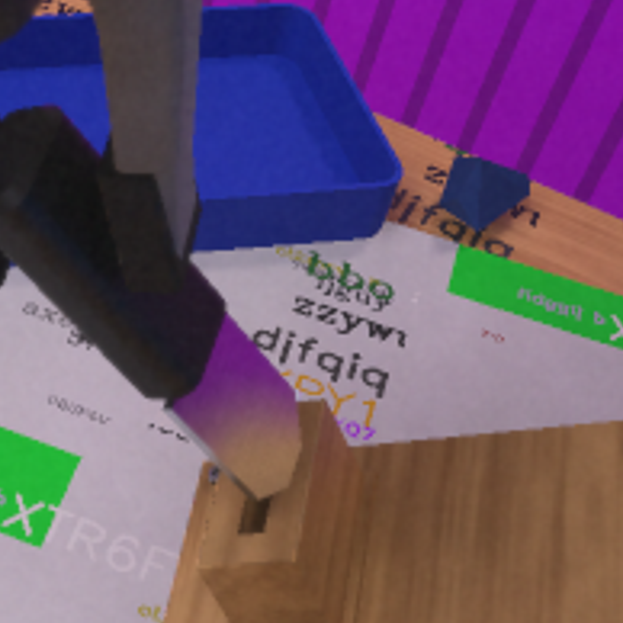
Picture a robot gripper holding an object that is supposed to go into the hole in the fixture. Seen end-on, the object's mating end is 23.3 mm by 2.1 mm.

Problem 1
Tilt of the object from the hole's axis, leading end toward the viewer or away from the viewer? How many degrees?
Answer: Away, 6°

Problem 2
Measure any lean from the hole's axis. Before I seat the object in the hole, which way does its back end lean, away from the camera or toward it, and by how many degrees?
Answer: Toward the camera, by 6 degrees.

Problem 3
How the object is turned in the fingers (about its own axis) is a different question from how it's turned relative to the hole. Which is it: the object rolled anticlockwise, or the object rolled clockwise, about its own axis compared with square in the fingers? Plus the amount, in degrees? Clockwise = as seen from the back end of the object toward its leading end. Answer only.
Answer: Clockwise, 10°

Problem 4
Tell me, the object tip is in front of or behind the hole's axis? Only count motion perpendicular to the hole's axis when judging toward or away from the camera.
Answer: In front

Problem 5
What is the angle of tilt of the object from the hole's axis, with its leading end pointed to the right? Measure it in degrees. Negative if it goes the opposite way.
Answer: +10

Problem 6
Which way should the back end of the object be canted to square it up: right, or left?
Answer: It should be canted right.

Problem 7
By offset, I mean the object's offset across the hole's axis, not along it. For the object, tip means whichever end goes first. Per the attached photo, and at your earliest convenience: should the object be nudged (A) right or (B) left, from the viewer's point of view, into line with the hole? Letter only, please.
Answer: B

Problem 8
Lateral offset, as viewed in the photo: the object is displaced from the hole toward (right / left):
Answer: Right

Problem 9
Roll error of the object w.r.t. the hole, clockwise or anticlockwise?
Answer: Clockwise

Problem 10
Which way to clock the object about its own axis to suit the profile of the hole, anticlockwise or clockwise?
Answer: Anticlockwise
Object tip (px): (292, 466)
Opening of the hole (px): (262, 479)
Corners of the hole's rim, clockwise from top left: (260, 429), (285, 426), (264, 533), (237, 534)
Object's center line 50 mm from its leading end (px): (154, 315)
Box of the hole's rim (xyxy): [237, 426, 285, 534]
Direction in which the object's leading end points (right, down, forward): [0.60, 0.58, 0.55]
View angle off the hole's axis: 47°
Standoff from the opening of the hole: 2.9 mm
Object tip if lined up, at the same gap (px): (256, 469)
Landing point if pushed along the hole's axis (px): (297, 476)
